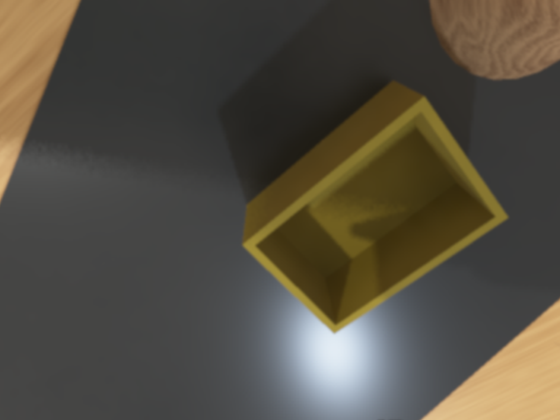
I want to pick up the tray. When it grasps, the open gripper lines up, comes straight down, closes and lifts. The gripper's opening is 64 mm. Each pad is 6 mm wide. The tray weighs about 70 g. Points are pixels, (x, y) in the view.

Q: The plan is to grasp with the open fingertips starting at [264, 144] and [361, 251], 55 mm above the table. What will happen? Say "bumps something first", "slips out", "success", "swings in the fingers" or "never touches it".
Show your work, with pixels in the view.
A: Way in: clear.
Between the pads: nothing. They close 5 mm short of it.
Answer: never touches it
